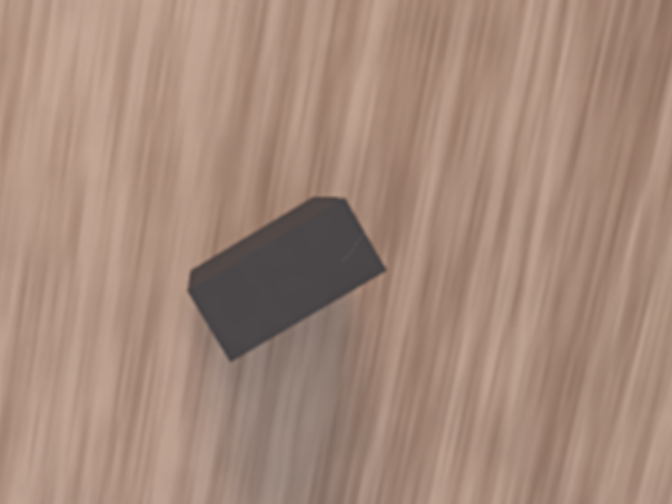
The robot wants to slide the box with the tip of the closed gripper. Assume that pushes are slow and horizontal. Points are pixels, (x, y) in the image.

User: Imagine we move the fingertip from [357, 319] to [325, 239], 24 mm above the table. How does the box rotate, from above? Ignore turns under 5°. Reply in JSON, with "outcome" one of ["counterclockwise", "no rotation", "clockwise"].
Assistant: {"outcome": "counterclockwise"}
